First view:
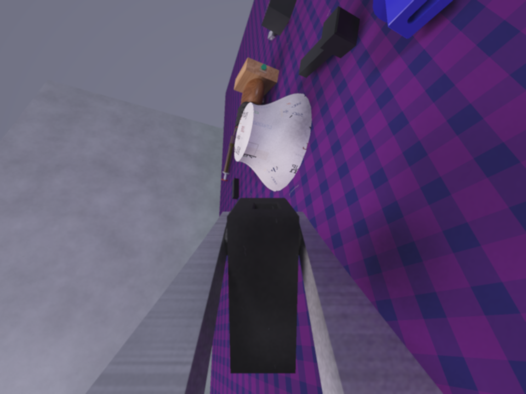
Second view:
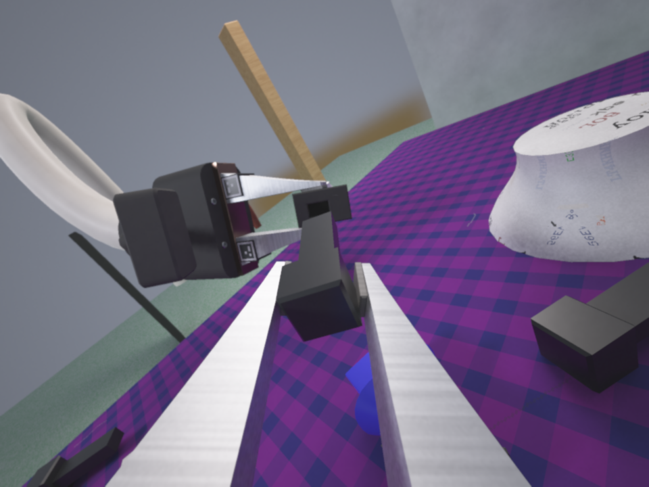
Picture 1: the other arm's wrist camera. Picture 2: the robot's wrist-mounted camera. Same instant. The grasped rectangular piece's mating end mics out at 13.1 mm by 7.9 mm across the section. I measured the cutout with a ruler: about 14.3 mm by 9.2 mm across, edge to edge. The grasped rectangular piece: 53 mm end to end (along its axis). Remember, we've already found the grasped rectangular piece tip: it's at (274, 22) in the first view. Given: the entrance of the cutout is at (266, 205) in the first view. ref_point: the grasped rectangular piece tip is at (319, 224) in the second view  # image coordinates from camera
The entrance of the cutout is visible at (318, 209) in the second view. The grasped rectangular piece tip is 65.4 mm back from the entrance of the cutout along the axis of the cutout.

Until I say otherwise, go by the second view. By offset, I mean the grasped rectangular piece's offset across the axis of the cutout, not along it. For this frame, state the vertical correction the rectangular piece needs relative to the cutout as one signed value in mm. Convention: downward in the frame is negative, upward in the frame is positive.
+2.7 mm
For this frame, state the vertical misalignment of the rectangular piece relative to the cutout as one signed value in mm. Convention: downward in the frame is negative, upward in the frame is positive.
-2.7 mm
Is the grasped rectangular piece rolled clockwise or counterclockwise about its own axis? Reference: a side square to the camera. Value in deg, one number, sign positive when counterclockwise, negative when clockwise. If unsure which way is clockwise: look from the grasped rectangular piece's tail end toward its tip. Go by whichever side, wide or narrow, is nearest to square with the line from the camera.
21
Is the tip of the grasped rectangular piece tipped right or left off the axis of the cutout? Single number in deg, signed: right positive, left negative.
0
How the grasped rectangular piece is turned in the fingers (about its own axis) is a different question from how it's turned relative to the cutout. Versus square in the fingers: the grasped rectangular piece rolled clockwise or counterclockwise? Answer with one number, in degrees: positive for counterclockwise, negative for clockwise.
22
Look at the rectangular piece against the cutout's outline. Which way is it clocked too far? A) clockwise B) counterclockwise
B
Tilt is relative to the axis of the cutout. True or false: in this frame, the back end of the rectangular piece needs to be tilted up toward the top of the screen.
True
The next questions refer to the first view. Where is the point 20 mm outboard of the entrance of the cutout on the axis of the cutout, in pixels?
(266, 153)
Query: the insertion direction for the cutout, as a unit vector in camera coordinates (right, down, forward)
[0.00, 0.99, 0.14]
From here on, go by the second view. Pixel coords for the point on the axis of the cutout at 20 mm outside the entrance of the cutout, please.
(318, 211)
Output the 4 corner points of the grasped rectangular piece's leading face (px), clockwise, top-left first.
(302, 221), (330, 211), (337, 226), (309, 236)
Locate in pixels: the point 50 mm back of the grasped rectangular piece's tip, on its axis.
(320, 307)
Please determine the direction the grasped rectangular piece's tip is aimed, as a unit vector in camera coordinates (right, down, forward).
[-0.01, -0.53, 0.85]
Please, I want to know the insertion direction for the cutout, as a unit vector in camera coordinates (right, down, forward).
[-0.01, -0.18, 0.98]
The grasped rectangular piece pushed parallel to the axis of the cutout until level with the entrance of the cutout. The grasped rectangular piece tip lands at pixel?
(319, 213)
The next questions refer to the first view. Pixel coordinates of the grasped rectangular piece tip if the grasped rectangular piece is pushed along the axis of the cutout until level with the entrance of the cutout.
(273, 205)
